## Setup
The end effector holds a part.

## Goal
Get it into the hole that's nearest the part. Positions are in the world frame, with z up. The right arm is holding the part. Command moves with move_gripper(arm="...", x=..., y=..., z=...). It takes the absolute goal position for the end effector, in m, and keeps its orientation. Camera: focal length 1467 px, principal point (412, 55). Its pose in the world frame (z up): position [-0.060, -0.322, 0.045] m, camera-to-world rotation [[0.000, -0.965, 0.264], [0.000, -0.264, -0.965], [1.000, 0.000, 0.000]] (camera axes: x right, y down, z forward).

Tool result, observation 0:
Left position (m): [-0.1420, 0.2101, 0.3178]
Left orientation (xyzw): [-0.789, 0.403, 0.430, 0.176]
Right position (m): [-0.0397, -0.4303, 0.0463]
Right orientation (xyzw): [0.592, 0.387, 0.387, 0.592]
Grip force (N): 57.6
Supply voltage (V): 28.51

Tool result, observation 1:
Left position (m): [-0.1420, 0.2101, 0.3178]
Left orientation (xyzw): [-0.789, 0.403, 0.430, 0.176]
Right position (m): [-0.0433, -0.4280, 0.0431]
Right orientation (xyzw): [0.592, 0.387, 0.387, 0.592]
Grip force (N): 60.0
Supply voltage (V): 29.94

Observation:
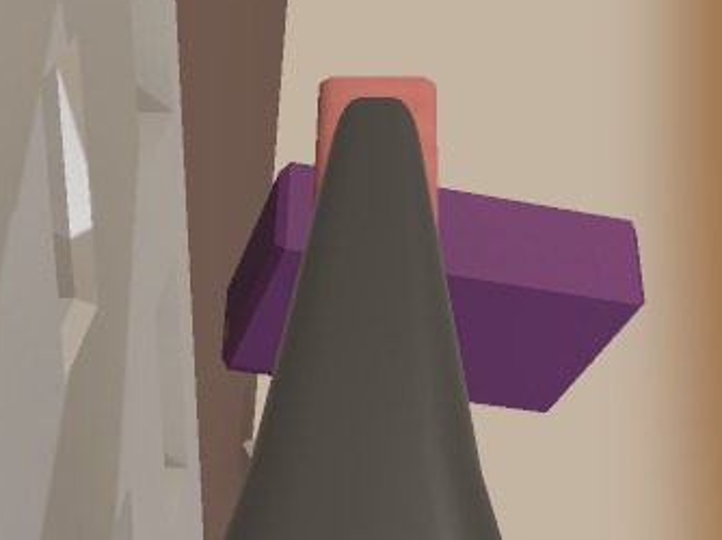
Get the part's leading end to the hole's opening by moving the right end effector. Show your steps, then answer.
Now at [-0.0433, -0.4280, 0.0431]
Move by [0.0044, 0.0009, -0.0123]
x: -0.0433 + 0.0044 = -0.0389
y: -0.4280 + 0.0009 = -0.4271
z: 0.0431 - 0.0123 = 0.0308
=> move_gripper(arm="right", x=-0.0389, y=-0.4271, z=0.0308)
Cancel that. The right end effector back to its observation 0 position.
move_gripper(arm="right", x=-0.0397, y=-0.4303, z=0.0463)
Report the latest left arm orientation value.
[-0.789, 0.403, 0.430, 0.176]
